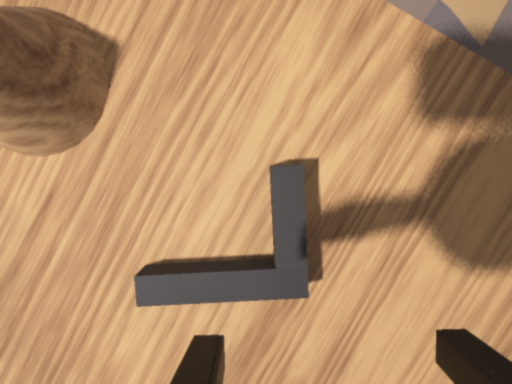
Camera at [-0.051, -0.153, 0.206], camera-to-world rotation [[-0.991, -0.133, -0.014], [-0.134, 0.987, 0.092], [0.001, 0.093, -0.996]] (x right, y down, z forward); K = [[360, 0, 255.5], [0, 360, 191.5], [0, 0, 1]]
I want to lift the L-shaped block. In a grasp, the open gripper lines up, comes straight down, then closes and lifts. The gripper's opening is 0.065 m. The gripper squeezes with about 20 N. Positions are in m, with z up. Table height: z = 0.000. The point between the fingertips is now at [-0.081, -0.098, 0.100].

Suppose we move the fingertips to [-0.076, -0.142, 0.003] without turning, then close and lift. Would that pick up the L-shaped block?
Yes

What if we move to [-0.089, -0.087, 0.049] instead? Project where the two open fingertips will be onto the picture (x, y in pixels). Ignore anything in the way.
[248, 315] and [392, 311]

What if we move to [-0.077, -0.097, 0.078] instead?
[218, 321] and [395, 316]

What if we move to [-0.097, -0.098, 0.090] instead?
[273, 341] and [466, 336]

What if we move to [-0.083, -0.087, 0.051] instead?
[233, 316] and [379, 313]

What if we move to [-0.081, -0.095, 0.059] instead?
[232, 304] and [385, 300]

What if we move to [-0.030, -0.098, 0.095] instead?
[66, 322] and [268, 317]
